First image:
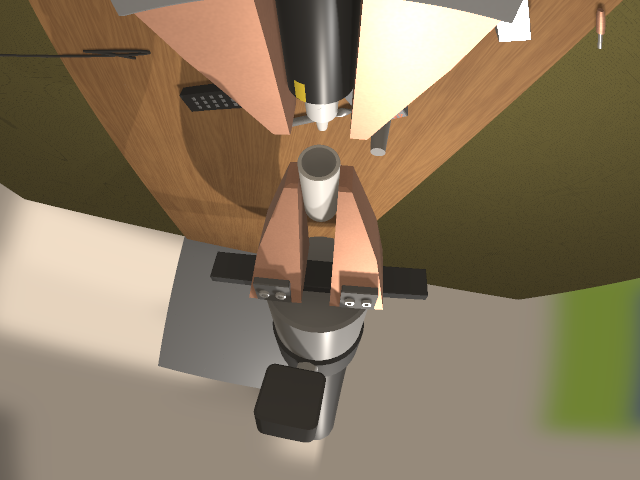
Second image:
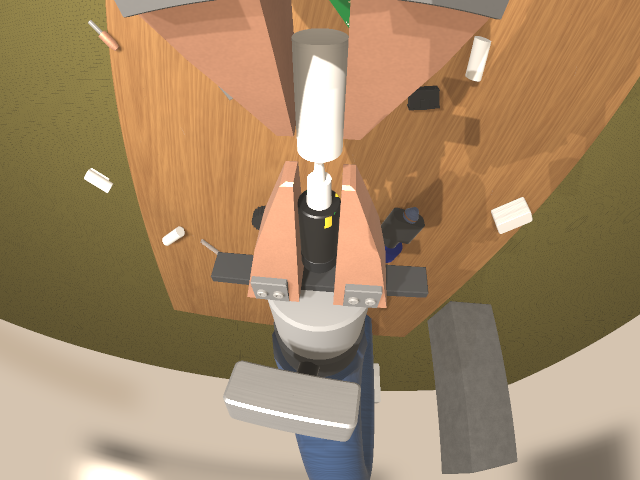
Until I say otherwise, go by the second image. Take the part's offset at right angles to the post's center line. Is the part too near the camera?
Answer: Yes

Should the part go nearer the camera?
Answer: No
